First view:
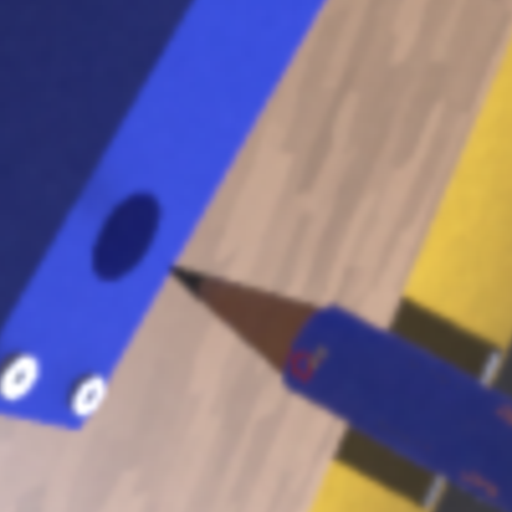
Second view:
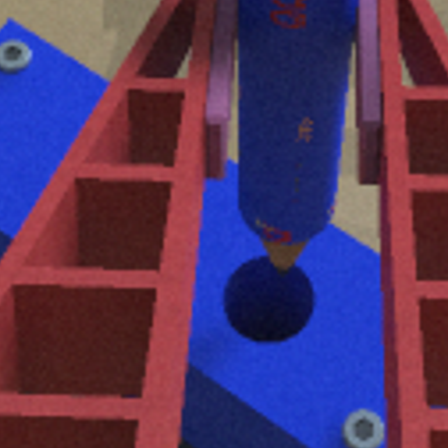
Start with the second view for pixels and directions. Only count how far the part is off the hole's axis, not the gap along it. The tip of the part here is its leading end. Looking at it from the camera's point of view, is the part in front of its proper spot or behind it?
behind

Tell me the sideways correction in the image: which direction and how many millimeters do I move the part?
Left, 1.8 mm
